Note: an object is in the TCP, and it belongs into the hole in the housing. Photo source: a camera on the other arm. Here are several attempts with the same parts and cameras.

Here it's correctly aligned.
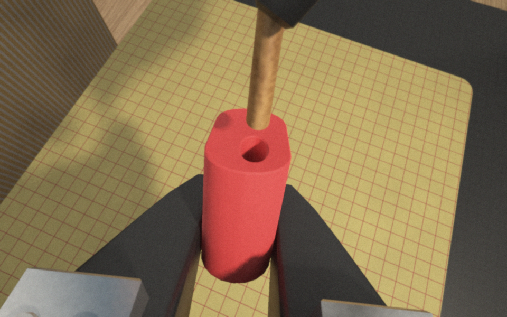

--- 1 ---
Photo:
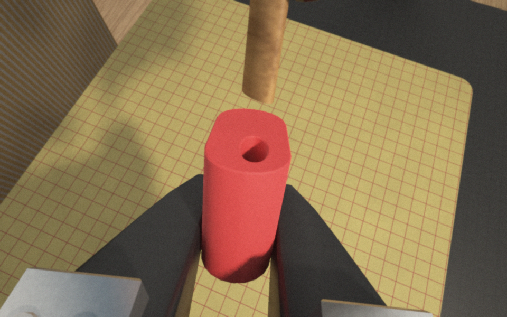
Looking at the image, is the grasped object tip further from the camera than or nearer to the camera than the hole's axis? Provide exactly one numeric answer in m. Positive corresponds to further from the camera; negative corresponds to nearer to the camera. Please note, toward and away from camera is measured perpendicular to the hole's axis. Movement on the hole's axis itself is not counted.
0.0038
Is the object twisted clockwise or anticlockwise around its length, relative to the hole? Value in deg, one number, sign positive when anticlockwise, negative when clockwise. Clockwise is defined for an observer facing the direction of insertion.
31.0
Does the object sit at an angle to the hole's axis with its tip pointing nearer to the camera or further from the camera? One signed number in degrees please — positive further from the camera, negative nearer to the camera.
0.0
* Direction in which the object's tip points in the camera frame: [-0.11, 0.86, 0.50]

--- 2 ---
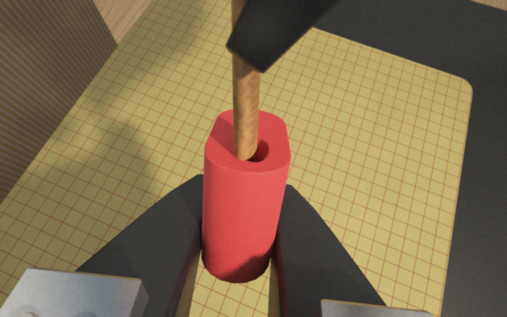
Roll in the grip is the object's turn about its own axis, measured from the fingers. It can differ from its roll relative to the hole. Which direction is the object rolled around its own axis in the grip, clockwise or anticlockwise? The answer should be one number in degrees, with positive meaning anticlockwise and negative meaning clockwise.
-3.9
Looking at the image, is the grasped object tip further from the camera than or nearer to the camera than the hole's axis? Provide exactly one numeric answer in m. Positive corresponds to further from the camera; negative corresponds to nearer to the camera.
-0.0008
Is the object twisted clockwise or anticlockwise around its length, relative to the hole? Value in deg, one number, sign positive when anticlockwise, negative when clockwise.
-3.6
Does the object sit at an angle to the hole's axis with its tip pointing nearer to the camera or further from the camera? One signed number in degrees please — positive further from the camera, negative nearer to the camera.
5.2
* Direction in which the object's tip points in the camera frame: [-0.02, 0.82, 0.57]

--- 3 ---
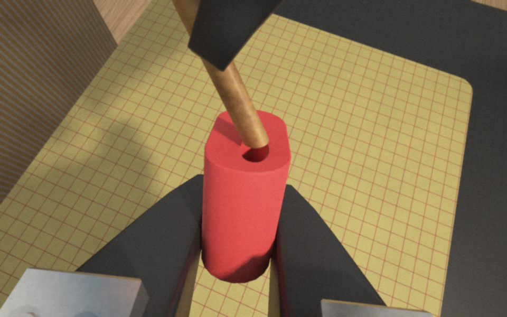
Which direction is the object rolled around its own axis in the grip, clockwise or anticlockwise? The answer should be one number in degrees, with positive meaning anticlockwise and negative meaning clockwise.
26.2
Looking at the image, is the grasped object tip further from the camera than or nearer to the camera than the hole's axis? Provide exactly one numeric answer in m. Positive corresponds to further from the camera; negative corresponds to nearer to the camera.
0.0001
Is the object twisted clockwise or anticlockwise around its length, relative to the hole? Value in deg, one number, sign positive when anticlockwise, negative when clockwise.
25.6
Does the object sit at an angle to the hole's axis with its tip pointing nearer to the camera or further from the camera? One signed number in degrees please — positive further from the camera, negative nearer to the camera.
-1.7
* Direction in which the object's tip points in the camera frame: [0.41, 0.82, 0.40]

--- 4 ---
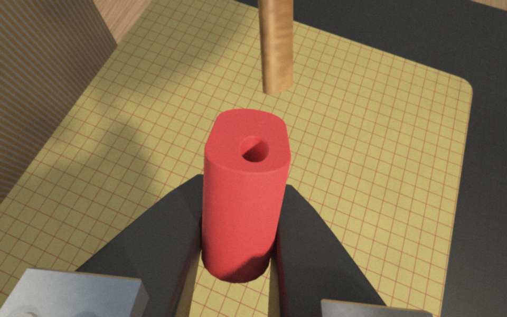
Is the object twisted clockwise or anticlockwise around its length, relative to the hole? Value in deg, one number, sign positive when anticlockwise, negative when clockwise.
-22.2
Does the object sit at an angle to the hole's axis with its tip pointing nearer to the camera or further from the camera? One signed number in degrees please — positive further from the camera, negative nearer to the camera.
-1.9
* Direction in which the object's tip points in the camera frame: [0.07, 0.89, 0.45]

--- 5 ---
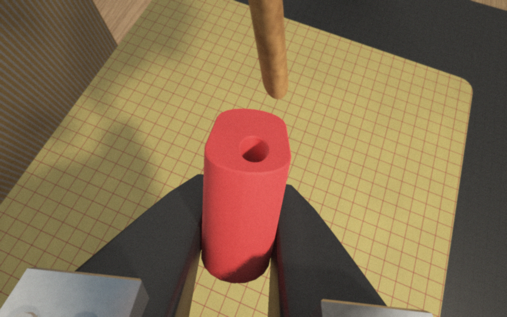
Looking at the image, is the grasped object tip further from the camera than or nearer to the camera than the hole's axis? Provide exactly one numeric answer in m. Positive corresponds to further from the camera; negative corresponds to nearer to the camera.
0.0008
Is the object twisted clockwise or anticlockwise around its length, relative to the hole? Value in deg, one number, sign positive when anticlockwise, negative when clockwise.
8.2
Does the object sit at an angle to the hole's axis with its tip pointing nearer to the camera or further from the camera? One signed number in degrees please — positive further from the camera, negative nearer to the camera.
30.1
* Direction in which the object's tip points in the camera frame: [0.17, 0.52, 0.84]
